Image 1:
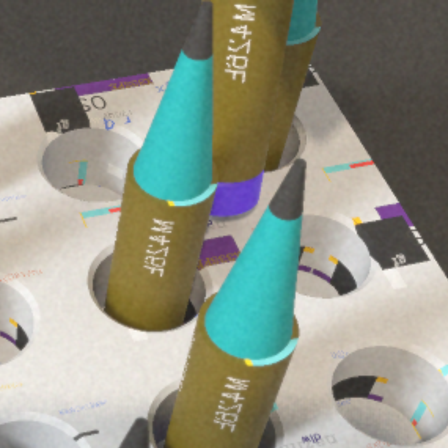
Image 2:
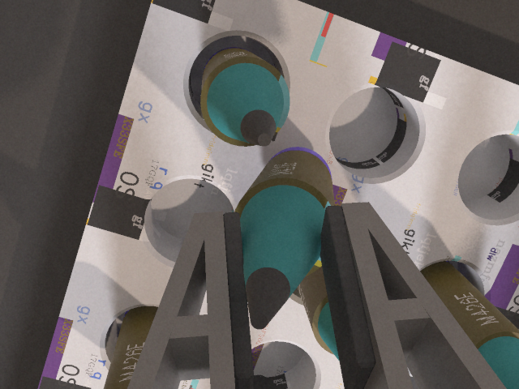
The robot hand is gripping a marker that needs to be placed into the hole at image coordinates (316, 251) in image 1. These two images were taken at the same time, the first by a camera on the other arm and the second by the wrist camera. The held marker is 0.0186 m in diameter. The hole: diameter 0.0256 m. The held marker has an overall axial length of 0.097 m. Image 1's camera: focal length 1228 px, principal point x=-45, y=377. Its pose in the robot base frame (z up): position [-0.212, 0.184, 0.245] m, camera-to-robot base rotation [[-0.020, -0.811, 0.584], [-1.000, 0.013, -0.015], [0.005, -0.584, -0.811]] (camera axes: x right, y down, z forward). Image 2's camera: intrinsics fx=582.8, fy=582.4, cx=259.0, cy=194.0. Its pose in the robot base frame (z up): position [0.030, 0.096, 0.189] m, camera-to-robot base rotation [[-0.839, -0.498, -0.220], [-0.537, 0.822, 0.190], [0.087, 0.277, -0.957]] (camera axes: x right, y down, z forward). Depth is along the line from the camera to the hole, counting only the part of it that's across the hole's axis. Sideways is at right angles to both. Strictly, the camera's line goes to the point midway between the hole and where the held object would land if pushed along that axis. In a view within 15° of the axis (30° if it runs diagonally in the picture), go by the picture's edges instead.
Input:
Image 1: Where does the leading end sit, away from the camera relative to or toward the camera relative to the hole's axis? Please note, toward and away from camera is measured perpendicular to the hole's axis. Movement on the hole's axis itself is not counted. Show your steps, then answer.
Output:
Image 1: leading end at x=218, y=196, hole at x=316, y=251
Image 2: leading end at x=297, y=180, hole at x=375, y=134
Let g be the gap along the axis, d the offset away from image 1's camera, and s the offset to the right in image 1
s ≈ -24.8 mm
In image 1 it looks 5.2 mm out along the axis: 0.7 g + 0.71 d + 0.04 s = 5.2
In image 2 it looks -10.6 mm out along the axis: 0.33 g - 0.88 d + 0.36 s = -10.6
Solving: g = 5.0 mm, d = 3.8 mm
Answer: away
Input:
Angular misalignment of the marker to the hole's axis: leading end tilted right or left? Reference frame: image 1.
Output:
right
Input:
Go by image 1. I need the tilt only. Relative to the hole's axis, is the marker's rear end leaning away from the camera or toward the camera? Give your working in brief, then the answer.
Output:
Leading end at x=218, y=196
30 mm back along its center line: x=235, y=79
If it were straight, that would be at x=243, y=97
The difference has a component of 18.1 px away from the camera
At about 3.11 px/mm, that's 18.1 / 3.11 = 5.8 mm
Its rear end leans asin(5.8 / 30) = 11° that way, so its leading end points toward the camera
Answer: away
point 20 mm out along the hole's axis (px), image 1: x=338, y=189
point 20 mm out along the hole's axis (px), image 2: x=398, y=149
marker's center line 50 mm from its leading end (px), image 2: x=285, y=222
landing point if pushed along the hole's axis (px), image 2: x=294, y=176
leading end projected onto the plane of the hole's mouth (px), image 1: x=214, y=211
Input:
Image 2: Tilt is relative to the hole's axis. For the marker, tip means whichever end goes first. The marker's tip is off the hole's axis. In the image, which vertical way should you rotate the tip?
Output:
Up
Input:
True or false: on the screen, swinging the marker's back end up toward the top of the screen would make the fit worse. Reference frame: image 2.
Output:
True
